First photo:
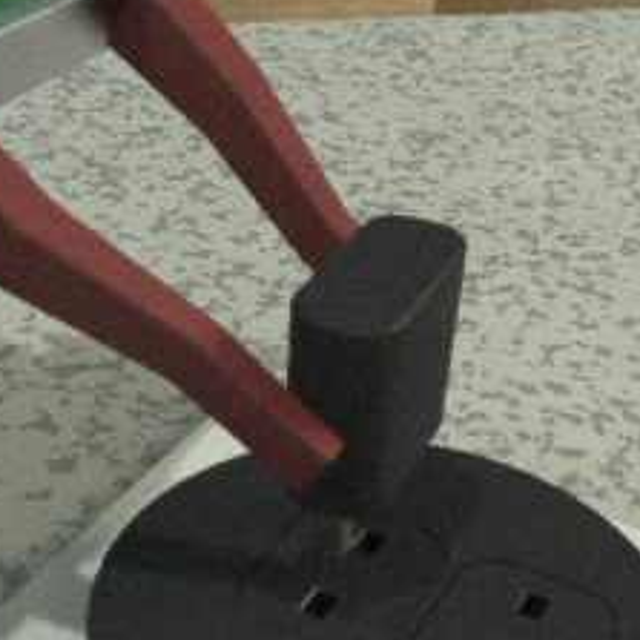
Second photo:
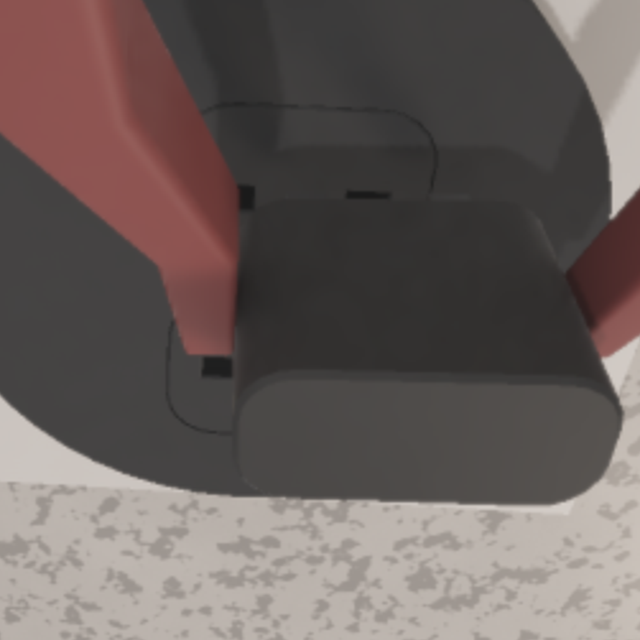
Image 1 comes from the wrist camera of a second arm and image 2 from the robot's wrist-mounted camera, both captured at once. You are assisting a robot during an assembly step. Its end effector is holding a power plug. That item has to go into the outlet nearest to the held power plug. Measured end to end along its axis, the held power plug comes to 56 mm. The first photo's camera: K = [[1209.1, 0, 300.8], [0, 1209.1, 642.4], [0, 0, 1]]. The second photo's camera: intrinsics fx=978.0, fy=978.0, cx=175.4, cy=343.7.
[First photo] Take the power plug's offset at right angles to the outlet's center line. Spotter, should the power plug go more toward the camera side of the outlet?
Yes
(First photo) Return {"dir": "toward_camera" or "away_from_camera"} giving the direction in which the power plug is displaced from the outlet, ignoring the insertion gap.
{"dir": "away_from_camera"}
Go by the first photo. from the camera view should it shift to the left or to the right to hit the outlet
to the left
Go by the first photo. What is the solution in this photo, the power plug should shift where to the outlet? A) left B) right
A
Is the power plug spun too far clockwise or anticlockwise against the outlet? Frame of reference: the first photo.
anticlockwise
